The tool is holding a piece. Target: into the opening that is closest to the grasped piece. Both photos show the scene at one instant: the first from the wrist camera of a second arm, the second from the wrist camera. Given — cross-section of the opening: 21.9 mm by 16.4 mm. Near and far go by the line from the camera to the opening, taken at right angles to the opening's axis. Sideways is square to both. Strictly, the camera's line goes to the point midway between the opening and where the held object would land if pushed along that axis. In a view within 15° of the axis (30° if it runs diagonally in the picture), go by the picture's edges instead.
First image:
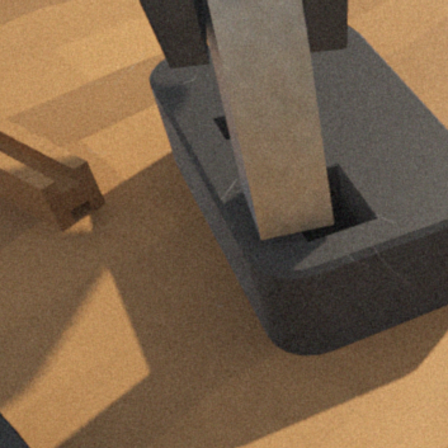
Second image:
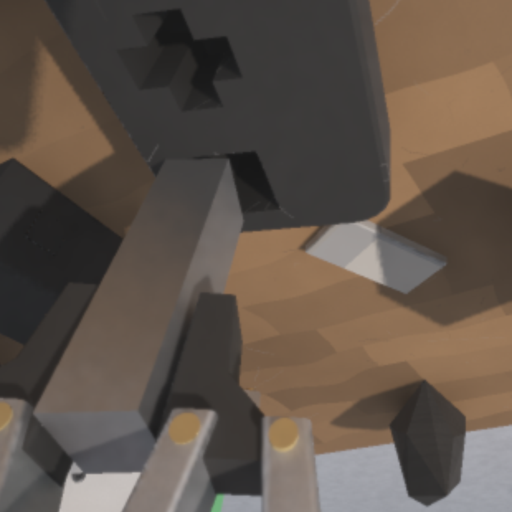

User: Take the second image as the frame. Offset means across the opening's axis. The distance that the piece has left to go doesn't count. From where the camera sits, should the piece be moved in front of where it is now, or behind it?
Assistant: in front
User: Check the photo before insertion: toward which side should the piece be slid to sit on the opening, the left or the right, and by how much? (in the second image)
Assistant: The right, 7.3 mm
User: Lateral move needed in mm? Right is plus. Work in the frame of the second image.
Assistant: 7.3 mm
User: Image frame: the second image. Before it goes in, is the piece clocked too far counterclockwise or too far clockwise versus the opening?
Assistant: clockwise
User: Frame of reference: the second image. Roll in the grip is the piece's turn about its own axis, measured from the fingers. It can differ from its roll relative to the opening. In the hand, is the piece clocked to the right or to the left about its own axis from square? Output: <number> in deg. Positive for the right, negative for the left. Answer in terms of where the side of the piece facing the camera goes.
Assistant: -7
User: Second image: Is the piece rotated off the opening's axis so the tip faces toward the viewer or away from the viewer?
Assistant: away
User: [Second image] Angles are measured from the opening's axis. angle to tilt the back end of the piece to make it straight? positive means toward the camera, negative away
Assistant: -6°
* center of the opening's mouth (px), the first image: [323, 200]
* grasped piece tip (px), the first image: [286, 206]
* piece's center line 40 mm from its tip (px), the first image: [253, 26]
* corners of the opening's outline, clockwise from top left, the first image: [271, 184], [337, 164], [376, 217], [308, 241]
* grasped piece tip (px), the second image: [206, 191]
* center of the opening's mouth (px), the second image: [238, 185]
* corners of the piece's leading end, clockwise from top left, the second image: [165, 159], [228, 158], [243, 220], [186, 222]
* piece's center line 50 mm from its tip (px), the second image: [140, 362]
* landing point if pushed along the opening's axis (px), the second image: [207, 187]
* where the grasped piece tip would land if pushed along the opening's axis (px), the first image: [288, 211]
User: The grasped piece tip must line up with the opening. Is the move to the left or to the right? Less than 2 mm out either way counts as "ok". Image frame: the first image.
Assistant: right
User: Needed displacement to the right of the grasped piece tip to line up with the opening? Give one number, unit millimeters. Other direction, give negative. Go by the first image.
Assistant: +8.2
